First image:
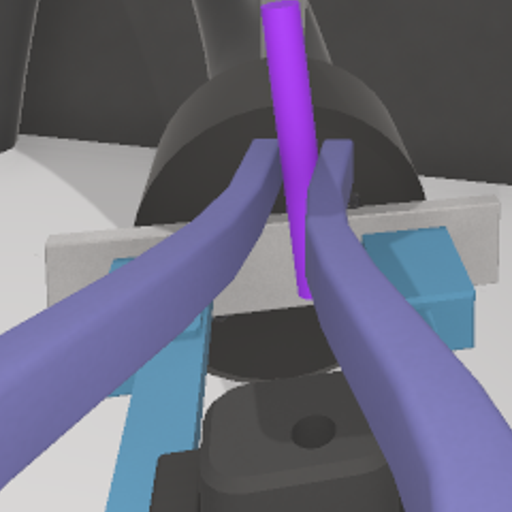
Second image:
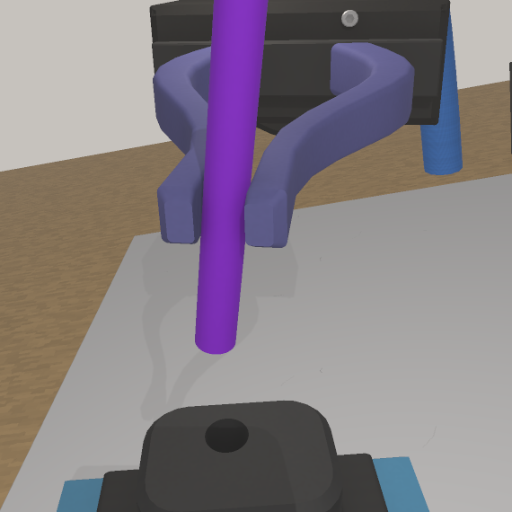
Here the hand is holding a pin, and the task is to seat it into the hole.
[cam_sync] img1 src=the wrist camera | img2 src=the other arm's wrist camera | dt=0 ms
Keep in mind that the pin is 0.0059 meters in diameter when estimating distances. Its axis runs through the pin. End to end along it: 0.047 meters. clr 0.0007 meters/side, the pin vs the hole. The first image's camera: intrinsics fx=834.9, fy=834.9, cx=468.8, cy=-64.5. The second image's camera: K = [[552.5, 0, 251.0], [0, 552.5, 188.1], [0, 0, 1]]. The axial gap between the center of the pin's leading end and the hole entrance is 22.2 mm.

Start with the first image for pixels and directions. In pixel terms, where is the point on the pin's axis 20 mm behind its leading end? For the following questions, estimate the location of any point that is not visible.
(301, 172)
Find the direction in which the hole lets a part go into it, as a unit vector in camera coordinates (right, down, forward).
[-0.03, 0.98, 0.17]
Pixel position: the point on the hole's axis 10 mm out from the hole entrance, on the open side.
(313, 375)
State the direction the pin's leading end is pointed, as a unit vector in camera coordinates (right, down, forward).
[0.09, 0.99, 0.14]
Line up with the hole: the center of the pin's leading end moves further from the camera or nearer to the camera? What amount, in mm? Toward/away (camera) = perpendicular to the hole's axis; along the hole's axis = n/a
nearer, 5 mm
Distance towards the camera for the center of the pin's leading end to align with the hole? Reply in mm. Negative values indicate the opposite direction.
5
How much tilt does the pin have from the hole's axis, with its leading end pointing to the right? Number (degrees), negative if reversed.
7
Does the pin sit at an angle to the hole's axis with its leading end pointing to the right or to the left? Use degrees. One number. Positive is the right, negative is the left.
7
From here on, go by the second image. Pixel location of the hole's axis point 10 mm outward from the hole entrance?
(224, 386)
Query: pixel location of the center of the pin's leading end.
(215, 340)
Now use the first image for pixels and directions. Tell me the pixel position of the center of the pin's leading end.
(316, 289)
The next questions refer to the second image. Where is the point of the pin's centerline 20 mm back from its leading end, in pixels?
(224, 215)
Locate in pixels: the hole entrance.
(226, 435)
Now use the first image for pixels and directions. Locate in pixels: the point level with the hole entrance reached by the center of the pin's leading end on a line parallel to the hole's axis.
(316, 410)
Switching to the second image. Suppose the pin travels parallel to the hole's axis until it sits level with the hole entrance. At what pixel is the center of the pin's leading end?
(222, 457)
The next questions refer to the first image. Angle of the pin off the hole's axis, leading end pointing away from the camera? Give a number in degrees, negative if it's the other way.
-3
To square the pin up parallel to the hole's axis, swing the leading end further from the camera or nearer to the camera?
further
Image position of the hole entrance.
(313, 431)
